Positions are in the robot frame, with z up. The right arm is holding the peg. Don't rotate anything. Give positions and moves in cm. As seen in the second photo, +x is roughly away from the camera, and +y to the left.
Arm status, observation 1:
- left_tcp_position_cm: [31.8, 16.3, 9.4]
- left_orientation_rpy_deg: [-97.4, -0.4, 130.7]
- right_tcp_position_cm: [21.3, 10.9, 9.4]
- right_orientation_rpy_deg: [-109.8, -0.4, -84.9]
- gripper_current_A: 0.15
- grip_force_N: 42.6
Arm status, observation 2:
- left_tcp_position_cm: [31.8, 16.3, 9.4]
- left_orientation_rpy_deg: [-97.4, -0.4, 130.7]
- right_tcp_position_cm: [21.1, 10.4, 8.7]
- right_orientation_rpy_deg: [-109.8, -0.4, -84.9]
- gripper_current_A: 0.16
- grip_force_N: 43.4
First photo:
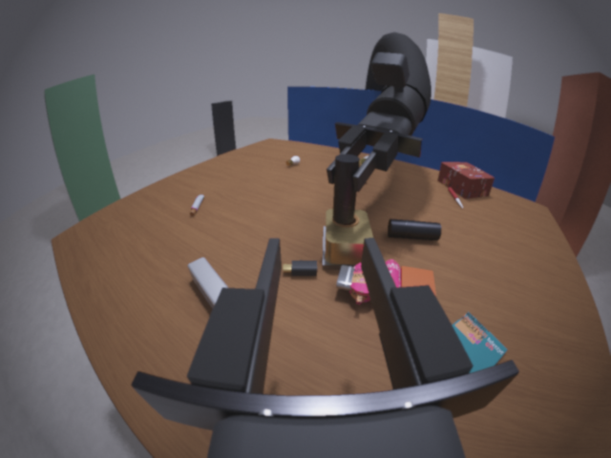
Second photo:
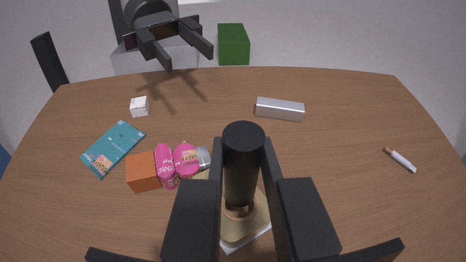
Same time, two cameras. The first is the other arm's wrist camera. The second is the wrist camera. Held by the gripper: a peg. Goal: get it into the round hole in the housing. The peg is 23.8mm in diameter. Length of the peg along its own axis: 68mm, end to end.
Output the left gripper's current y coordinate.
16.3

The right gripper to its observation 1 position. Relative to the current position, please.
[0.2, 0.5, 0.7]
